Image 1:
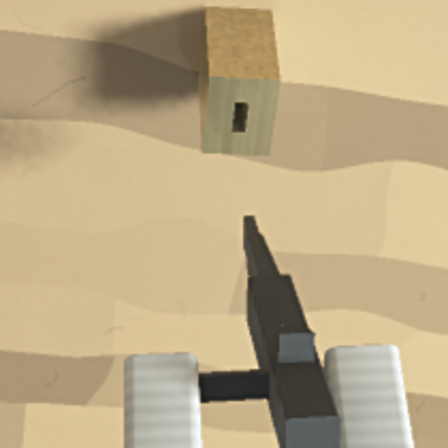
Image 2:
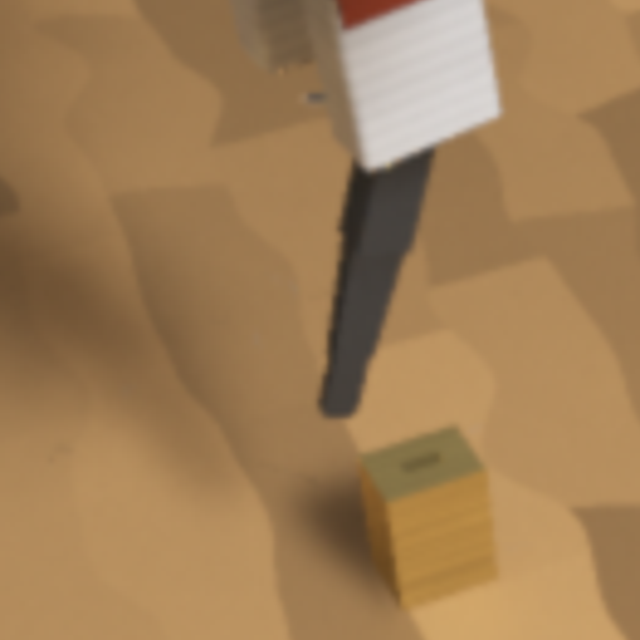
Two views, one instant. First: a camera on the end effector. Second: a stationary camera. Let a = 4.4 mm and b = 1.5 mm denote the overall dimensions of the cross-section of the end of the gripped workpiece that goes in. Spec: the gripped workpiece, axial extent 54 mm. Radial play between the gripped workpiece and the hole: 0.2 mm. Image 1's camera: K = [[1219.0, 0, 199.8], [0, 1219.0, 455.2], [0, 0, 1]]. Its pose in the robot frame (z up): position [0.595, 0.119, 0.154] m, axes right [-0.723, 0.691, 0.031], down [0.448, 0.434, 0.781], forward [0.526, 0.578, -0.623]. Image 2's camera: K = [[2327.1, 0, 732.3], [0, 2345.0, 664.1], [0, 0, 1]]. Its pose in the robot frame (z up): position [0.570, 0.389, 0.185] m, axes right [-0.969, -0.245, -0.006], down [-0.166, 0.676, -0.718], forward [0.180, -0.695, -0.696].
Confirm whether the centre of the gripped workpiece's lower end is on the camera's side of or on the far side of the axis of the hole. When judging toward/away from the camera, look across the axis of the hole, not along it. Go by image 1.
Far side

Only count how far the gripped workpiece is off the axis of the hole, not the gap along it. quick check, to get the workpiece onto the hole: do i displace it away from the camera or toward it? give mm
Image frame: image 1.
toward the camera, 9.5 mm

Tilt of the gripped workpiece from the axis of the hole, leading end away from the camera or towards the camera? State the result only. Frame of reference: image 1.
Away

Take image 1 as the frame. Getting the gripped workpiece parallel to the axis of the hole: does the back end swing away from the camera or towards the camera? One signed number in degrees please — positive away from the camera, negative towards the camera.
+17

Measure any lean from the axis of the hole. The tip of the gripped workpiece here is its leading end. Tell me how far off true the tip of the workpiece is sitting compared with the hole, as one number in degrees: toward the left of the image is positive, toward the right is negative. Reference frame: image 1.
5°

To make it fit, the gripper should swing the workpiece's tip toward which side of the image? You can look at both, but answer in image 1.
Right

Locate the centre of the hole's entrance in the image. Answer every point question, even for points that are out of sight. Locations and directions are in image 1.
(240, 117)

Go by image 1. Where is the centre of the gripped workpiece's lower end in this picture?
(247, 227)

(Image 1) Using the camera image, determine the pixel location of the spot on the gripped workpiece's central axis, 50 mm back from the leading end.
(306, 424)

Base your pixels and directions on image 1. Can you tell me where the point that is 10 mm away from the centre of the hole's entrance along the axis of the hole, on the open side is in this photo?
(244, 164)

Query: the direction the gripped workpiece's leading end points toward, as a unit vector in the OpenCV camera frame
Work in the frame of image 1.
[-0.09, -0.55, 0.83]

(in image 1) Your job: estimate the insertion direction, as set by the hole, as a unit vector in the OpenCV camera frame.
[-0.03, -0.78, 0.62]

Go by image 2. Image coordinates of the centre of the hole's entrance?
(421, 462)

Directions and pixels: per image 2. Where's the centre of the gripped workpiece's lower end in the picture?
(336, 415)

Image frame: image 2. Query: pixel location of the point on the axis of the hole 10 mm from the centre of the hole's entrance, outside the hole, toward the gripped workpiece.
(413, 392)

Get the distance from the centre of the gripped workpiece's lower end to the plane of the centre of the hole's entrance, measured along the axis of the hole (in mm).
11.2 mm

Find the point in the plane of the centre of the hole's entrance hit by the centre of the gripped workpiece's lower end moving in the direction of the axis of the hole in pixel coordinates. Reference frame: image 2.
(348, 494)

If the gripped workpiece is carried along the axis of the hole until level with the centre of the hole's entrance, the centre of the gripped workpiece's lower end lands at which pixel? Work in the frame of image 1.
(243, 174)
